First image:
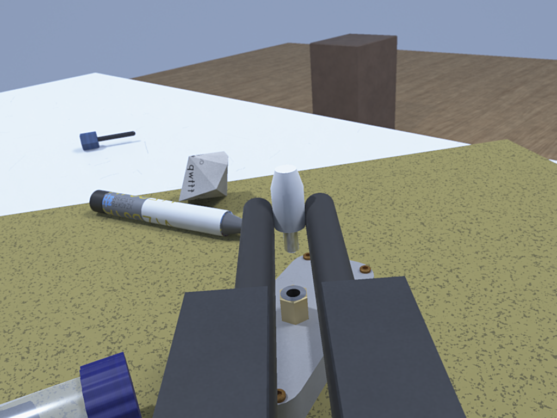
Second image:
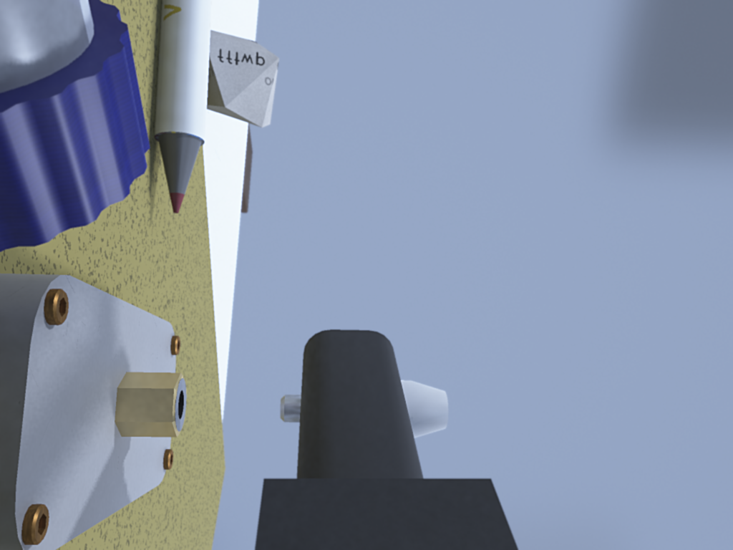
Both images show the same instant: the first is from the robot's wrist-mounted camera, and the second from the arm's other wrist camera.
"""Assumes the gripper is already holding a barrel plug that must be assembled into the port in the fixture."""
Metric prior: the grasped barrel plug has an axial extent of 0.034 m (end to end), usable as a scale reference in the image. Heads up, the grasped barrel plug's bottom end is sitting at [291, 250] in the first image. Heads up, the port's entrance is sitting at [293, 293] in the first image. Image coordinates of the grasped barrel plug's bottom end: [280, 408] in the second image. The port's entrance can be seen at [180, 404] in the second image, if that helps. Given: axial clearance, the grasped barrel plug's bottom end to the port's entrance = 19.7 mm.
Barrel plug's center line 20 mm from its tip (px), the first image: [288, 203]
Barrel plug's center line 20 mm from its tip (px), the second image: [379, 409]
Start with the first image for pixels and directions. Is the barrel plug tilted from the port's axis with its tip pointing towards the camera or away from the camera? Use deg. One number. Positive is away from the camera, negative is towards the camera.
0
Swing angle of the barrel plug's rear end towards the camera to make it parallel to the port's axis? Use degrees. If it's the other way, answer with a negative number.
0
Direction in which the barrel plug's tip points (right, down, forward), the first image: [0.08, 0.89, 0.45]
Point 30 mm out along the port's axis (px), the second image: [331, 406]
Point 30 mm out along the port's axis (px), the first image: [288, 227]
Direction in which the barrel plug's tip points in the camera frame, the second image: [-1.00, -0.03, -0.08]
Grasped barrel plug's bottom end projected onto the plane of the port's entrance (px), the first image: [295, 292]
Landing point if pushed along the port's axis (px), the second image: [181, 407]
